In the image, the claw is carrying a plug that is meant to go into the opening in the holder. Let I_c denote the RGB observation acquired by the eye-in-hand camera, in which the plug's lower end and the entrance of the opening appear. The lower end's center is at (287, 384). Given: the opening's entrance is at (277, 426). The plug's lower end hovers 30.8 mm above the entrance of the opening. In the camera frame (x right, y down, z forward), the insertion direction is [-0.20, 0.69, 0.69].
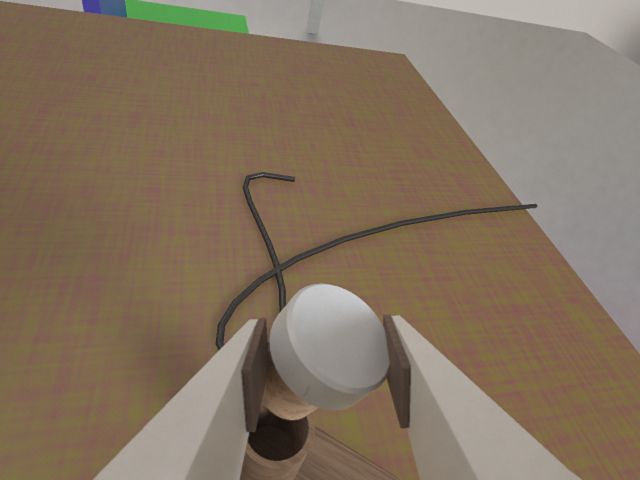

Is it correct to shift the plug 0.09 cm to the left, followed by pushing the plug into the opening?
Not yet. That move goes the wrong way. Tilt the plug's top 17° to the left and 6° nearer to the camera, pivoting on its lower end. Move the plug 0.09 cm to the right. Then slide it straight in.

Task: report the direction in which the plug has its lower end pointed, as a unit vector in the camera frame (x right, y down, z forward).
[-0.49, 0.63, 0.60]

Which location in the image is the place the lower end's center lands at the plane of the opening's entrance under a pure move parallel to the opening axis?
(275, 424)

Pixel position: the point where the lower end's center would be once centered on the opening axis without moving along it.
(290, 386)

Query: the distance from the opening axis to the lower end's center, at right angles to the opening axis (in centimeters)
0.09
